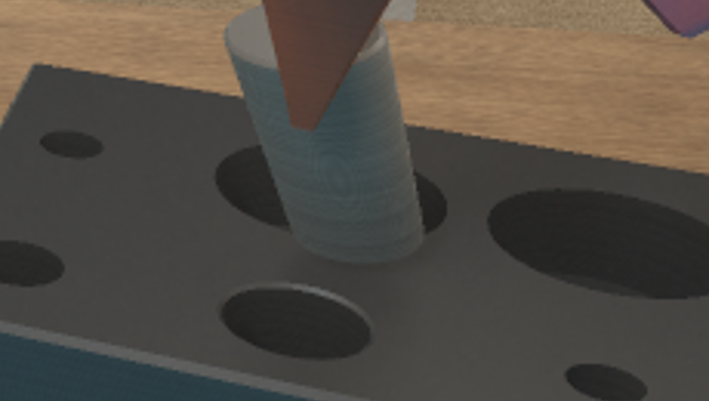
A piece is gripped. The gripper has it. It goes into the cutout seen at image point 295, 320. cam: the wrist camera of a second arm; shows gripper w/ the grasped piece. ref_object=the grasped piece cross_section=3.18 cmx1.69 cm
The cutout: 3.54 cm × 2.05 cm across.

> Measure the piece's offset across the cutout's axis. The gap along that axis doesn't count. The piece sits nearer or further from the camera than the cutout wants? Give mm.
Further, 22.1 mm.
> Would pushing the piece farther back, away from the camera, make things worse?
Yes
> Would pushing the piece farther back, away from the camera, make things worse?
Yes
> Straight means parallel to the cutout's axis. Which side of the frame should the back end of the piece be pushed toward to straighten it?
Right
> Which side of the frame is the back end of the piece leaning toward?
Left
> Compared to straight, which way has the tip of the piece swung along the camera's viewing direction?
Away from the camera
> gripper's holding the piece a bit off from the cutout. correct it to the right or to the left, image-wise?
to the left
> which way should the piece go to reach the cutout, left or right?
left
